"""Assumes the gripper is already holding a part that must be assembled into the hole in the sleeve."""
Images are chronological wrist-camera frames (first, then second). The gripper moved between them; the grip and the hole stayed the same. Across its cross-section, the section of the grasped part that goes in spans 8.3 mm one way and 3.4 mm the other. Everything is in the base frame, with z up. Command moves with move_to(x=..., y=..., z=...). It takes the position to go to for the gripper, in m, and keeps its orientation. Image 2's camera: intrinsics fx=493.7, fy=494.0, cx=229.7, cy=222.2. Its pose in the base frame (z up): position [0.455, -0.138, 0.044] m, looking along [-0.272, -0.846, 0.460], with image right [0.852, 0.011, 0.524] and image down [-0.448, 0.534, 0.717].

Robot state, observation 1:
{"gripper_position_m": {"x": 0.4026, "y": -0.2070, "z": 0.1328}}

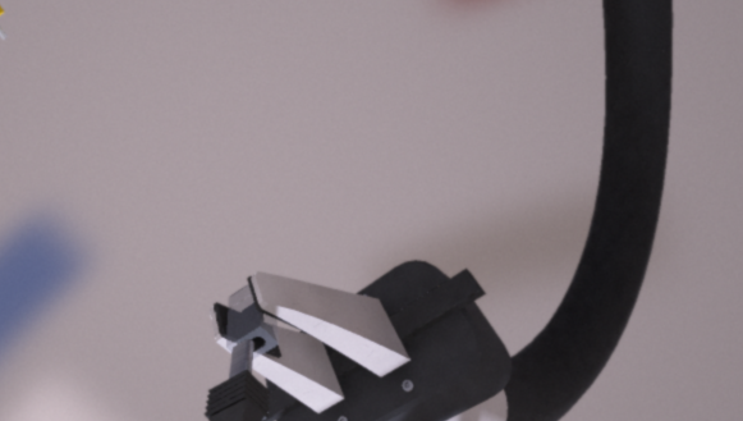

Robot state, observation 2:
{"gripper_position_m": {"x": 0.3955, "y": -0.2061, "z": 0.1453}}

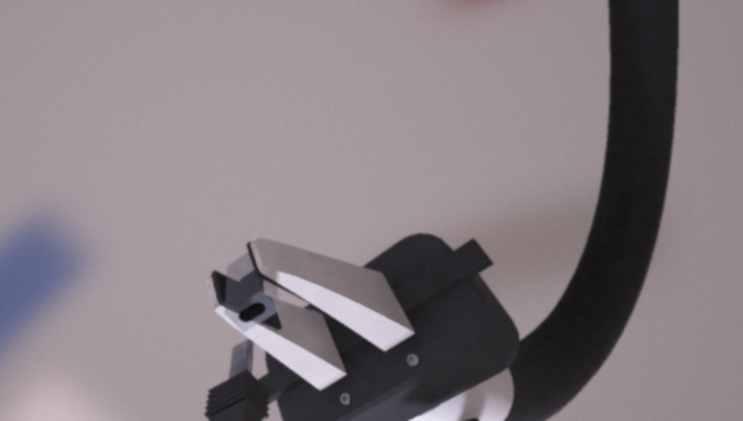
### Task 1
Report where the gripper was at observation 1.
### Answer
{"x": 0.4026, "y": -0.2070, "z": 0.1328}
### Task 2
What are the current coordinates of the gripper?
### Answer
{"x": 0.3955, "y": -0.2061, "z": 0.1453}
